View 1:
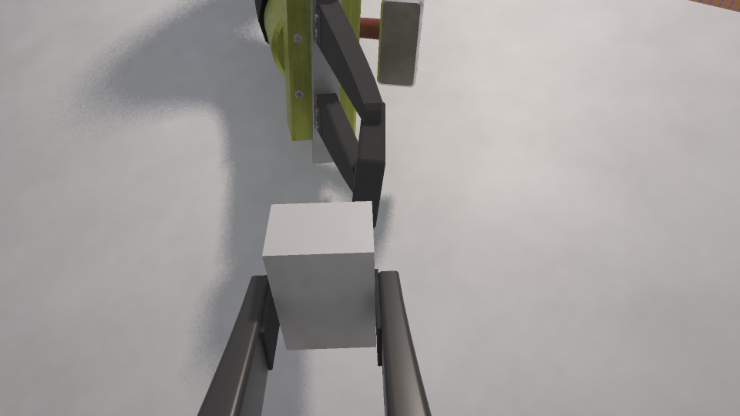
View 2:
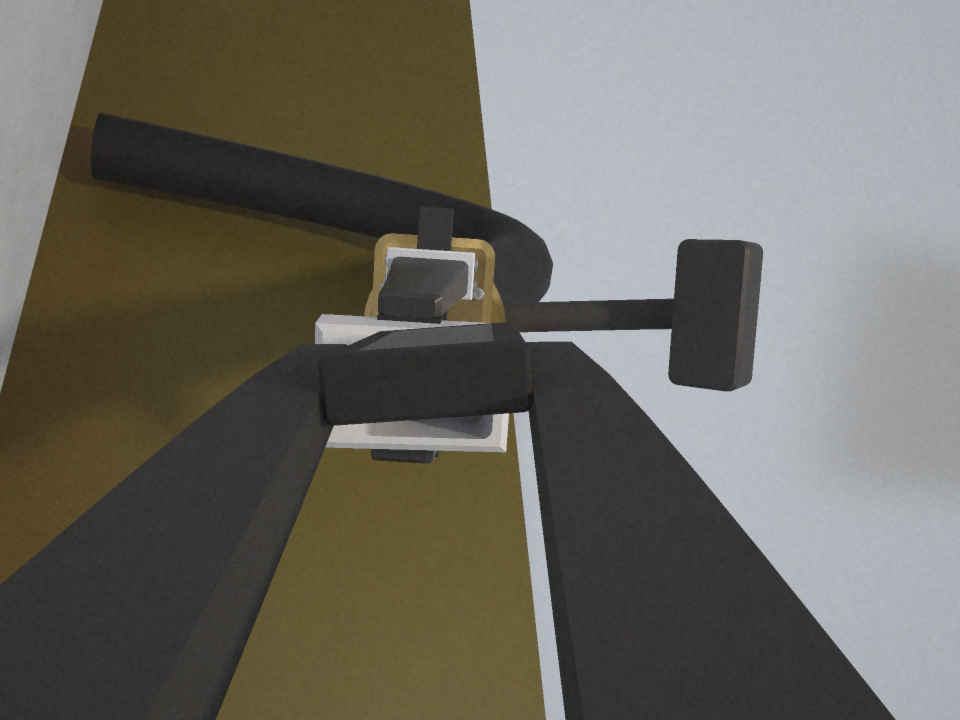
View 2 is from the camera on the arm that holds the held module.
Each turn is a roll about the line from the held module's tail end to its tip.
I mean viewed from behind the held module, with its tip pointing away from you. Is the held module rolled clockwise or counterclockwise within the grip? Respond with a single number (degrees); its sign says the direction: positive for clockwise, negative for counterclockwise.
-3
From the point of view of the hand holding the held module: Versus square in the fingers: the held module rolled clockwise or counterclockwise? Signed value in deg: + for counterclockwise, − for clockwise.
3
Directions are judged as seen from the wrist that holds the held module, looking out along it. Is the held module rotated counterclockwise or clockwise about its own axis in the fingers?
Counterclockwise
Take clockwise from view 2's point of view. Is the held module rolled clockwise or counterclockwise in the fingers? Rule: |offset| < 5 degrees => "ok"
ok
